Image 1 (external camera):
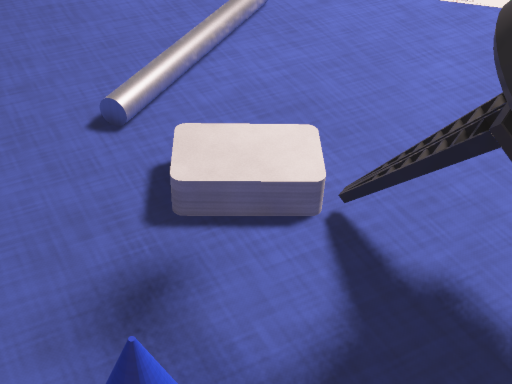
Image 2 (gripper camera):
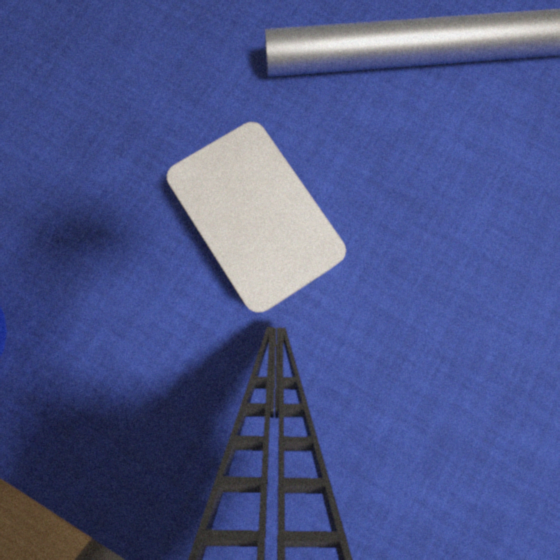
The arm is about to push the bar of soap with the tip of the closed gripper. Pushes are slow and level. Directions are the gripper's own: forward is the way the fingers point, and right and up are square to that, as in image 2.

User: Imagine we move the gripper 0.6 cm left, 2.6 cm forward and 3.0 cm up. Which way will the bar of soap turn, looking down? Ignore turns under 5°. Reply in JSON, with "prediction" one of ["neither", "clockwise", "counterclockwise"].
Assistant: {"prediction": "neither"}

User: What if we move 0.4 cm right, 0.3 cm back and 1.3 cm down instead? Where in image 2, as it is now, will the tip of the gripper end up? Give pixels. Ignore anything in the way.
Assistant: (283, 354)

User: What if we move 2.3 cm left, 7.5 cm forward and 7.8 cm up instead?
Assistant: (238, 131)

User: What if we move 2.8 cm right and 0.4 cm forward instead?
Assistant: (333, 326)

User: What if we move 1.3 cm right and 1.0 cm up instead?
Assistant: (304, 316)
